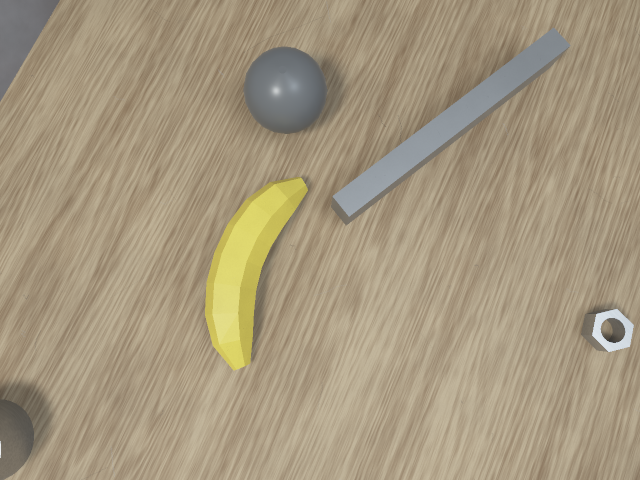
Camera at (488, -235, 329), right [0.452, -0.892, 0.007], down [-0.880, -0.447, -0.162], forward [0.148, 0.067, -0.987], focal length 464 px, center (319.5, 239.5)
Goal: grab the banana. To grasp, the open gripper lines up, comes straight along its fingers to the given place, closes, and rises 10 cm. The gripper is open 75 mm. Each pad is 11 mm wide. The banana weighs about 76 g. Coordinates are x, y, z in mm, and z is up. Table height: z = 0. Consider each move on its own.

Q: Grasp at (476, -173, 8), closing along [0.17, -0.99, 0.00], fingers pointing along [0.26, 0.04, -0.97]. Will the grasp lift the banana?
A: Yes.

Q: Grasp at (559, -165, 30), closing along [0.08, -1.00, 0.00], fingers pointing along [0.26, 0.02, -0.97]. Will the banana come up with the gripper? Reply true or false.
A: false

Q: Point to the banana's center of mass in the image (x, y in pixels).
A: (246, 262)

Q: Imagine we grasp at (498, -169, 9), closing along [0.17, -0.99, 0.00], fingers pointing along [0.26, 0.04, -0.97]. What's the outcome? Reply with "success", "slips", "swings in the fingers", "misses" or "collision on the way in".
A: success

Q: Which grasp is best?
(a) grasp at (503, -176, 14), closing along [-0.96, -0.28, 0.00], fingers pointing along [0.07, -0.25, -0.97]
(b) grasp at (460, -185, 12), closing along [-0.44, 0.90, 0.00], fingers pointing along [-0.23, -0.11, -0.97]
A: (b)

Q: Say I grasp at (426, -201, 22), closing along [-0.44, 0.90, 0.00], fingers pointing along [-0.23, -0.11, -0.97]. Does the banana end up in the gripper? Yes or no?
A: No

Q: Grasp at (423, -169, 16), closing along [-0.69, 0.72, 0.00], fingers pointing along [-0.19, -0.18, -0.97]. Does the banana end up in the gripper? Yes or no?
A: No

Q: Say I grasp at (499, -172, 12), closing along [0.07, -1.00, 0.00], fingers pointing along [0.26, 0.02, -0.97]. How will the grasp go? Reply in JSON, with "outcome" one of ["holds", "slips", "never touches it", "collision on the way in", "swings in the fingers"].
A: {"outcome": "holds"}
